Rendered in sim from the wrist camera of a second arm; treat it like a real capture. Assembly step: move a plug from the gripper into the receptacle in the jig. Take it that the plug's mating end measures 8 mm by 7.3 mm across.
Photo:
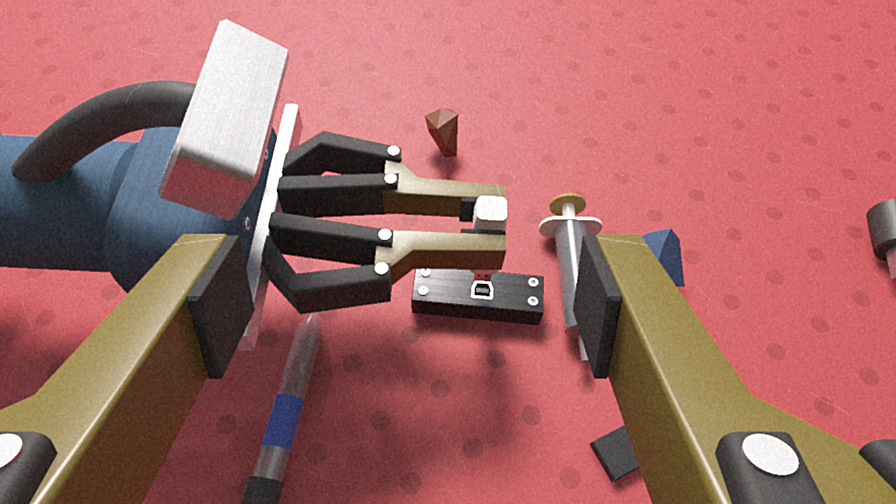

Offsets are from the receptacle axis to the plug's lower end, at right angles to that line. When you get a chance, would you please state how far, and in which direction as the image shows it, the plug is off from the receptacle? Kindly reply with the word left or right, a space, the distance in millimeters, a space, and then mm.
left 1.3 mm

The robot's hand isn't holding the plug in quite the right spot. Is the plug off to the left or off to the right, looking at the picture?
It's off to the left.
